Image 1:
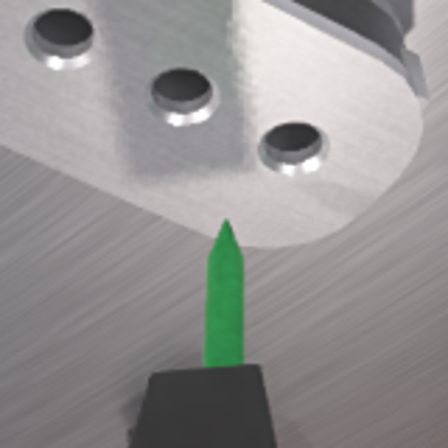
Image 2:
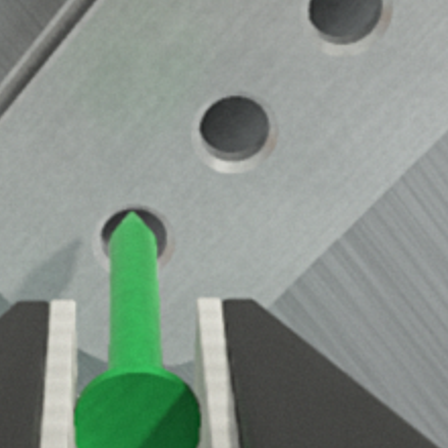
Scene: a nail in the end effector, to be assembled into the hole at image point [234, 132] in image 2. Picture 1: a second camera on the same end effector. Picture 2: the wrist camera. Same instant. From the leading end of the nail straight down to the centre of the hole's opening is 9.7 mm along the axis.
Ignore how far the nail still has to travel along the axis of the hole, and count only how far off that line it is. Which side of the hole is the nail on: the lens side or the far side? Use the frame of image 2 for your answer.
the far side
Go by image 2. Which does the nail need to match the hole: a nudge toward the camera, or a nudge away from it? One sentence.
It needs a nudge toward the camera.
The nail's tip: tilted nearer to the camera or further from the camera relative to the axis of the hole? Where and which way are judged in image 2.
Further
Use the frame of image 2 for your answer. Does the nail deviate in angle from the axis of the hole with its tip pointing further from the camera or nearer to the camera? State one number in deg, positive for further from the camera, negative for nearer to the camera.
+2
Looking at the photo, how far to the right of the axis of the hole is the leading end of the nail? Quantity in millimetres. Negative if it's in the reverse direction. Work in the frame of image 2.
-9.8
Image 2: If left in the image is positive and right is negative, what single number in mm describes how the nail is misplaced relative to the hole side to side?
+9.8 mm
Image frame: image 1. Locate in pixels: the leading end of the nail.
(226, 220)
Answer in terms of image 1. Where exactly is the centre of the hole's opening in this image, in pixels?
(182, 96)
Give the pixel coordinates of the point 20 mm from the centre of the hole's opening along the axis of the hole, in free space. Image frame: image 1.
(181, 234)
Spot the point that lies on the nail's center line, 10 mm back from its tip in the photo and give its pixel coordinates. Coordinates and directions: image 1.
(225, 293)
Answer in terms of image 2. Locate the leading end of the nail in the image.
(131, 215)
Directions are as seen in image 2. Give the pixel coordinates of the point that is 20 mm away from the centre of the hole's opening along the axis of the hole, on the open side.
(254, 234)
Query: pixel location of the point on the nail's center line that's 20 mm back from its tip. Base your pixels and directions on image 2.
(134, 328)
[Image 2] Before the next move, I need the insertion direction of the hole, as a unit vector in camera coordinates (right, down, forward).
[-0.01, -0.56, 0.83]
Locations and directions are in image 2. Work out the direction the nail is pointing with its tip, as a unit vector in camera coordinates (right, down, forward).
[-0.01, -0.52, 0.85]
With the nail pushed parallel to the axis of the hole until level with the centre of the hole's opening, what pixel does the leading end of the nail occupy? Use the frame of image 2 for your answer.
(130, 168)
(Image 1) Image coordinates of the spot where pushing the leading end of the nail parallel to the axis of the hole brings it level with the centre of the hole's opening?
(224, 157)
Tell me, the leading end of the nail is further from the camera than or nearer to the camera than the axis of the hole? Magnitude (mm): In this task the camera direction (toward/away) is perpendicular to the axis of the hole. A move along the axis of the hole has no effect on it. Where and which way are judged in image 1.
Further, 9.1 mm
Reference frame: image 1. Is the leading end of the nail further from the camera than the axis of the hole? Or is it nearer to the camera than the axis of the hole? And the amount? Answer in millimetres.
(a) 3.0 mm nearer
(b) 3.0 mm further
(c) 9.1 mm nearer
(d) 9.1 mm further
d
